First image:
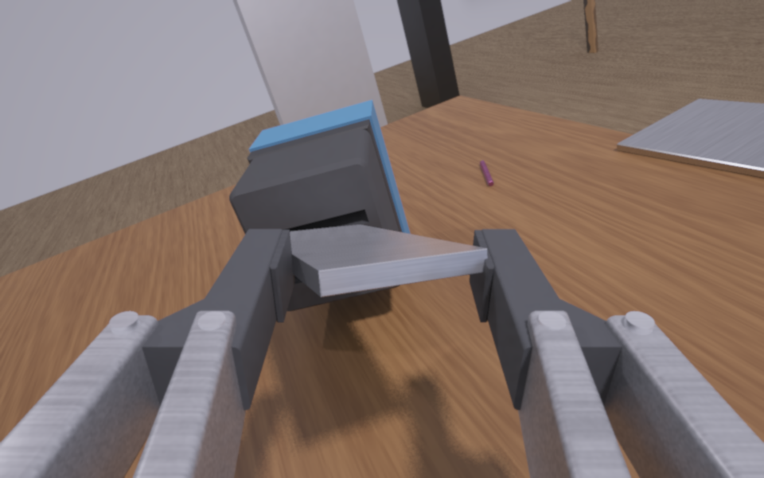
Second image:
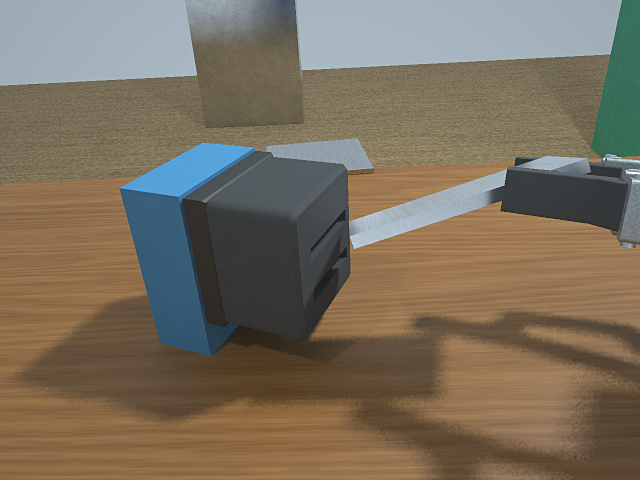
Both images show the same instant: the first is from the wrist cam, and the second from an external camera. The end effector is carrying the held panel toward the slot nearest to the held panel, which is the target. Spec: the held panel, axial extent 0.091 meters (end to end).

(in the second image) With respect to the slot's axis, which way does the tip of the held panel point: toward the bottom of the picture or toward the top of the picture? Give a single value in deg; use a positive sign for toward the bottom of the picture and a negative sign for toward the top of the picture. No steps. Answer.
27.1
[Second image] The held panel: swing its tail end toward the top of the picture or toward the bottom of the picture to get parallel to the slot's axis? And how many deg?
27.1° down
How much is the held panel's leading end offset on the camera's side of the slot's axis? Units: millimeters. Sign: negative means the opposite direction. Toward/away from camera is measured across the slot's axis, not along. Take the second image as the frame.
2.1
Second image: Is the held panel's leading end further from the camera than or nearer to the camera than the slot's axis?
Nearer
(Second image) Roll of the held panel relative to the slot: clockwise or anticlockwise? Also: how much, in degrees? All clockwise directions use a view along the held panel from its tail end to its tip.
15.5° clockwise
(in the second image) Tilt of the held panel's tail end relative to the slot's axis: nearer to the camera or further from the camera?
Further
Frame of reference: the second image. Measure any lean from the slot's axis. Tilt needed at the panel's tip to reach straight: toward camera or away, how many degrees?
Away, 15.8°
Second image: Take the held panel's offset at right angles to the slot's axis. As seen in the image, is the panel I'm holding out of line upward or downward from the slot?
upward
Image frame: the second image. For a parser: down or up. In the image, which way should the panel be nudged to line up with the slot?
down
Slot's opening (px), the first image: [320, 227]
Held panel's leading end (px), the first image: [312, 236]
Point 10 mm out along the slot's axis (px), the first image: [317, 239]
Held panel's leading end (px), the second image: [350, 234]
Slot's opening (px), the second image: [329, 233]
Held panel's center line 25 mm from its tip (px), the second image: [408, 215]
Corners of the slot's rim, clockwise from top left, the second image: [345, 208], [345, 220], [311, 262], [310, 249]
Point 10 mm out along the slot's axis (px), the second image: [351, 237]
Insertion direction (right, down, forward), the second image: [-0.92, -0.15, 0.37]
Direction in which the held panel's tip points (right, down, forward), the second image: [-0.94, 0.31, 0.10]
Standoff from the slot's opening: 10.2 mm
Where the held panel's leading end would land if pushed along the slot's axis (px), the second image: [328, 230]
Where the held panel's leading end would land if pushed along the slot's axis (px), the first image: [315, 223]
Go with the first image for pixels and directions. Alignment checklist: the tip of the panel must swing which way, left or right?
right
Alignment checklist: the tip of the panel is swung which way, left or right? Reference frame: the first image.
left
